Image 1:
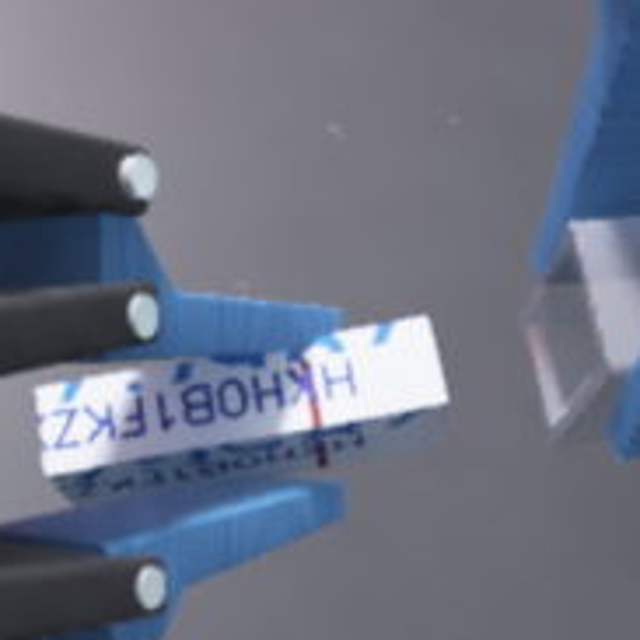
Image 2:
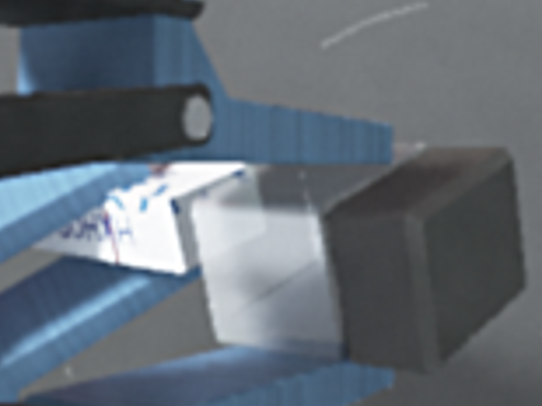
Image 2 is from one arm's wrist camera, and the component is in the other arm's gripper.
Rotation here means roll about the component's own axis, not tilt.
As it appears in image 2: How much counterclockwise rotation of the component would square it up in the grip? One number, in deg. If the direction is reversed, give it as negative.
24
